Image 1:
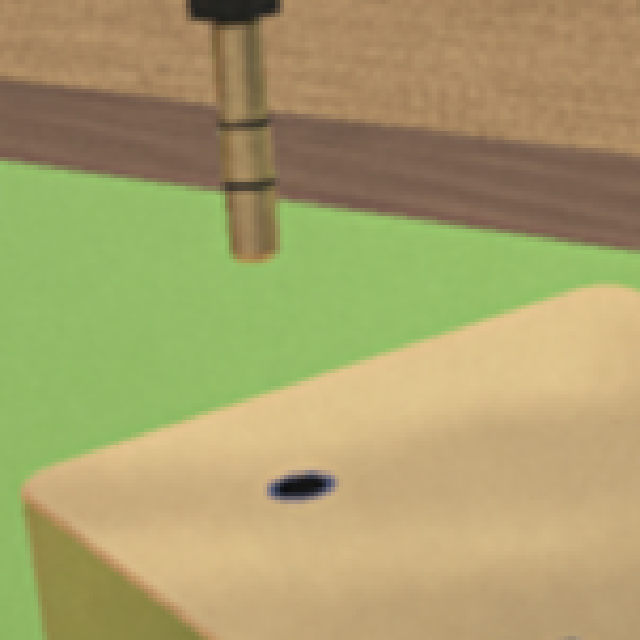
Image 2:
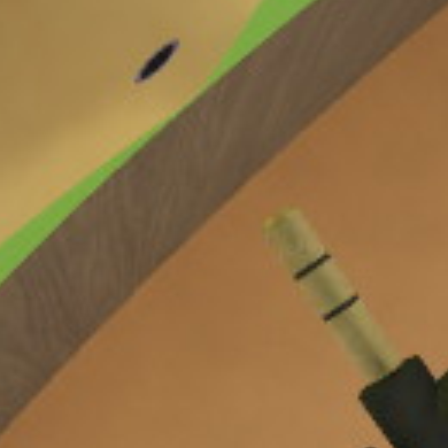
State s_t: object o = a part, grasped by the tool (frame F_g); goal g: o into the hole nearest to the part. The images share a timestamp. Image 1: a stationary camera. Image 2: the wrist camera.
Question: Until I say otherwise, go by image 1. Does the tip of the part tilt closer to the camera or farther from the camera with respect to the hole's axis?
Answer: Closer
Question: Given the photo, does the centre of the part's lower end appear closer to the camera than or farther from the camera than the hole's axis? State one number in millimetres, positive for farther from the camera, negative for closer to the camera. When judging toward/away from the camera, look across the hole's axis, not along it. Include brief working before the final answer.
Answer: Image 1: tip at (255, 259), hole at (301, 486)
Image 2: tip at (276, 214), hole at (157, 61)
Let g be the gap along the axis, d the offset away from image 1's camera, and s the offset to the right in image 1
s ≈ -1.8 mm
In image 1 it looks 28.1 mm out along the axis: 0.91 g + 0.41 d = 28.1
In image 2 it looks -3.4 mm across the axis (right is positive): -0.92 d - 0.39 s = -3.4
Solving: g = 28.9 mm, d = 4.5 mm
Answer: 4.5
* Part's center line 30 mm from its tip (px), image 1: (235, 16)
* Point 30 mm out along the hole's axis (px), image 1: (270, 261)
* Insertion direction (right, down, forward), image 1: [0.13, 0.95, 0.29]
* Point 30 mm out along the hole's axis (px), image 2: (297, 202)
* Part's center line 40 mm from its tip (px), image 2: (424, 428)
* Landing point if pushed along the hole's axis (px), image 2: (144, 81)
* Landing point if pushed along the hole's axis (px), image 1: (285, 474)
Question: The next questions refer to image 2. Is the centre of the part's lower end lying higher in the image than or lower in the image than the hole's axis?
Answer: Lower
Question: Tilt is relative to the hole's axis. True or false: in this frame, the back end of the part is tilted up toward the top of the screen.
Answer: False
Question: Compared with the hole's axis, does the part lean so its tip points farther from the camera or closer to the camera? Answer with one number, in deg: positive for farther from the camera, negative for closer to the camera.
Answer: -1
